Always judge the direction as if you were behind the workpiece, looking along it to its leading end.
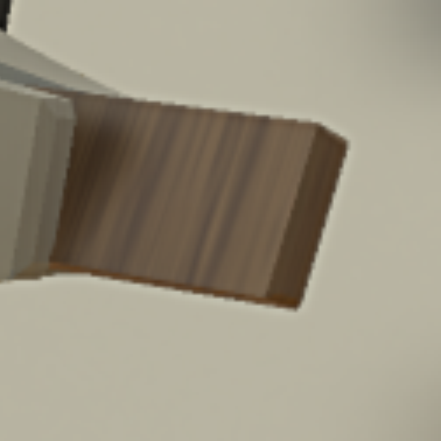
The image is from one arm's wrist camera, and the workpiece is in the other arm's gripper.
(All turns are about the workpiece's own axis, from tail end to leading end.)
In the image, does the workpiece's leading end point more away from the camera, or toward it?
toward

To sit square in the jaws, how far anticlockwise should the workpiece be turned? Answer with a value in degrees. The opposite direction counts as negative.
-14.7
